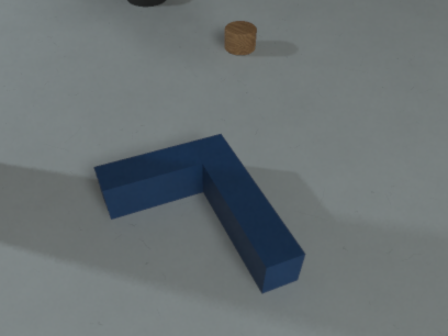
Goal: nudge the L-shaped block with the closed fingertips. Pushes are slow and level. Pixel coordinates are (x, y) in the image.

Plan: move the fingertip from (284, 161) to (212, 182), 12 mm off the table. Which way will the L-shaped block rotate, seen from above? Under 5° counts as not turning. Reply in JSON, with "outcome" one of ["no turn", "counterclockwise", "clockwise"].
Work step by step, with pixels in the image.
In the image, it goes mostly left.
The center of mass is at (206, 196).
The push's line passes above the center of mass.
Pushing left, above the center of mass, turns it counterclockwise.
Answer: {"outcome": "counterclockwise"}
